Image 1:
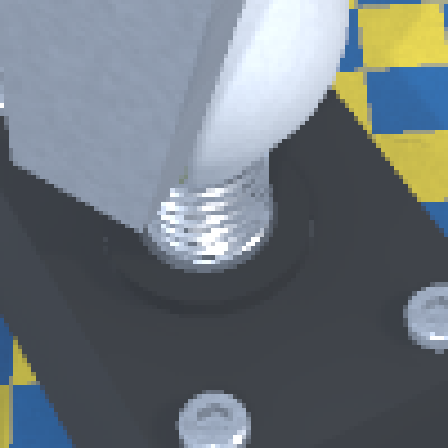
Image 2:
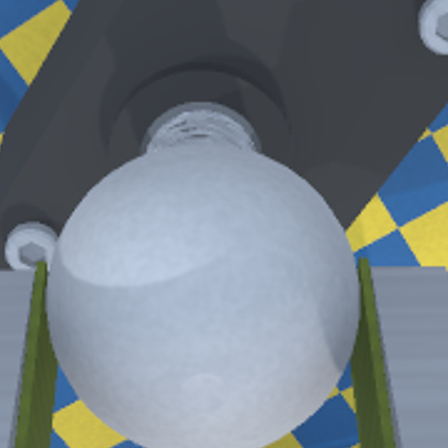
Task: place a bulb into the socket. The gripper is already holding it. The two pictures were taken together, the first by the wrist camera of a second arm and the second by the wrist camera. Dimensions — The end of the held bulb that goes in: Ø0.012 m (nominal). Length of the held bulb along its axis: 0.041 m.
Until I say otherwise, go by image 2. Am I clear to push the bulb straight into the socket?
Yes. It's lined up and straight, so push it straight in.
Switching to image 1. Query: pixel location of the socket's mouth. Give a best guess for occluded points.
(207, 216)
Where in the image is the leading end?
(208, 215)
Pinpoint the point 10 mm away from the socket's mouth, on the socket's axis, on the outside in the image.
(199, 146)
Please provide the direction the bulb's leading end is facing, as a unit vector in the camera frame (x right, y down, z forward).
[0.05, 0.69, 0.72]
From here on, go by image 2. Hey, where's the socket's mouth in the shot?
(201, 159)
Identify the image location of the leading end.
(201, 161)
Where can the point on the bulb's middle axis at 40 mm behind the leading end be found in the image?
(204, 385)
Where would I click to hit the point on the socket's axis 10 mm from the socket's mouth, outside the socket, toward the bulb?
(201, 204)
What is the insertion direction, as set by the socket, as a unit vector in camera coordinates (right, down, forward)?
[-0.02, -0.59, 0.80]
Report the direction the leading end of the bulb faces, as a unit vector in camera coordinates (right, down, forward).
[-0.02, -0.59, 0.80]
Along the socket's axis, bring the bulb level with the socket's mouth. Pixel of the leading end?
(201, 160)
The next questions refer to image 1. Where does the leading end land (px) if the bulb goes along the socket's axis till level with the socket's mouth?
(208, 216)
